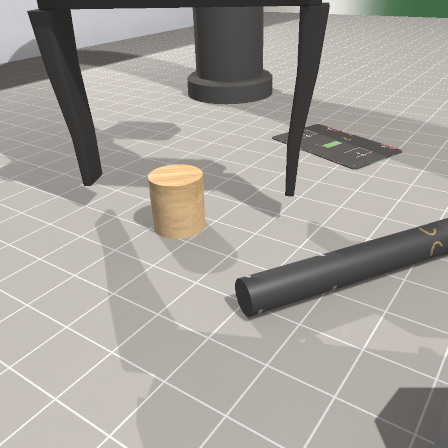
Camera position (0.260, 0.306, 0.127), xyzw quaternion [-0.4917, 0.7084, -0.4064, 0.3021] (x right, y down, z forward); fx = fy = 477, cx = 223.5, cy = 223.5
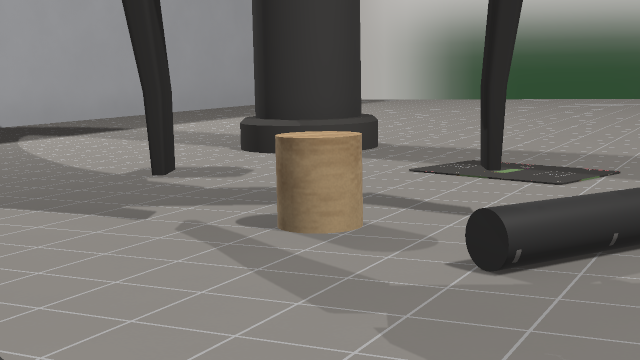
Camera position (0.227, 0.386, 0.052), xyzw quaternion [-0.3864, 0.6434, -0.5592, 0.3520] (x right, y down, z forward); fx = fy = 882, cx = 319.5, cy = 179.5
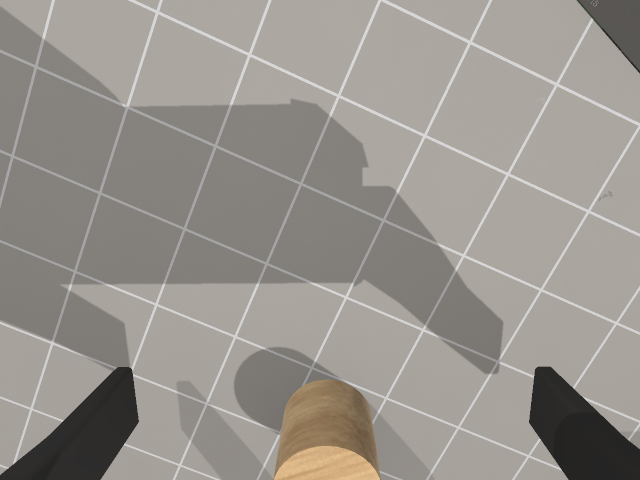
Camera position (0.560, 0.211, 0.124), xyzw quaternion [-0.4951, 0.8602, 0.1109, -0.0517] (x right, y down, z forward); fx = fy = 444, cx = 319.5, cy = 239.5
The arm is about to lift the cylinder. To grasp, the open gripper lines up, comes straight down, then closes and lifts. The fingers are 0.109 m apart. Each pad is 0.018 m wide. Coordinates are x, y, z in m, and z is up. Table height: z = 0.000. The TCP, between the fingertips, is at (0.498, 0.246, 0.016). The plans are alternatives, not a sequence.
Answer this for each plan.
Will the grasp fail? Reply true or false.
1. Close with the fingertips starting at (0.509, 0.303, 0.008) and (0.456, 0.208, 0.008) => false
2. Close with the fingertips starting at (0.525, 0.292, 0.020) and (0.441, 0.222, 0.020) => false
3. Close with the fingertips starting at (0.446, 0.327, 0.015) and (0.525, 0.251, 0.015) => true
